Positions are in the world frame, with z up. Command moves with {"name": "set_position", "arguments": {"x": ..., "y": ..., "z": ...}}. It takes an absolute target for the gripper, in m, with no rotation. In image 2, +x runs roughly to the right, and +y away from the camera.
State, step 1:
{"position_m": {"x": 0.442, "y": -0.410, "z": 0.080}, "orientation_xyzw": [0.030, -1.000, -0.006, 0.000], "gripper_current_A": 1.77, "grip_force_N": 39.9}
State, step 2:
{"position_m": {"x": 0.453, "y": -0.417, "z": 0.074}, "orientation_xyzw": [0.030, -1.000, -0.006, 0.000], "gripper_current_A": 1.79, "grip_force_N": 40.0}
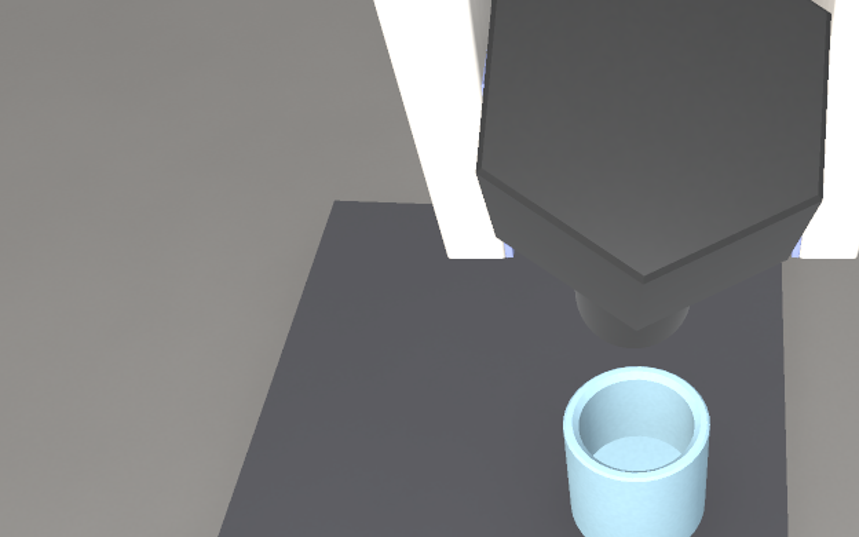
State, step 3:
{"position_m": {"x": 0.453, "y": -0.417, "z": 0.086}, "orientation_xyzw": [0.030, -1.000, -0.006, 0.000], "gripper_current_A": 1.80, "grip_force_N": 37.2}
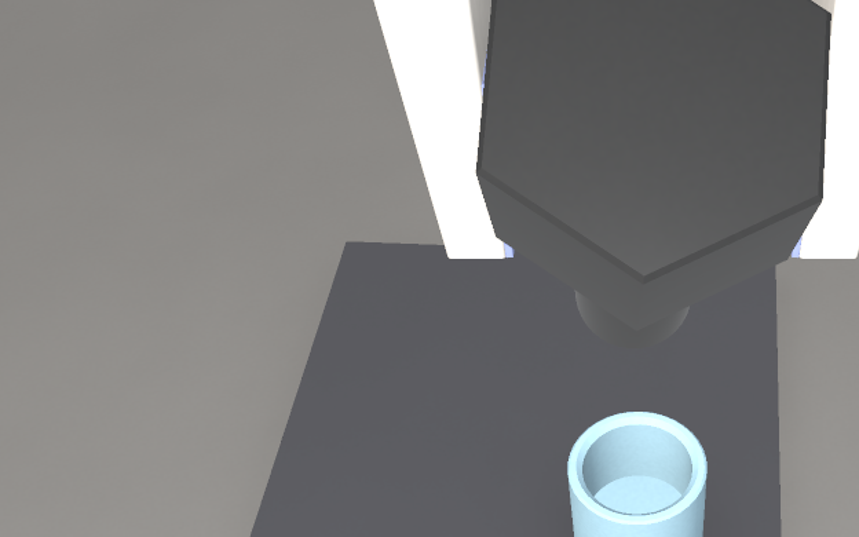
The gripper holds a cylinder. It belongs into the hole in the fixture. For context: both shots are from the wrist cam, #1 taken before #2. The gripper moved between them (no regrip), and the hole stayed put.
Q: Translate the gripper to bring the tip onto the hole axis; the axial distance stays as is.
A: {"name": "set_position", "arguments": {"x": 0.454, "y": -0.429, "z": 0.086}}
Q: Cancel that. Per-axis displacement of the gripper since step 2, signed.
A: {"x": 0.000, "y": 0.000, "z": 0.012}
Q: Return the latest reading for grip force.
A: 37.2 N
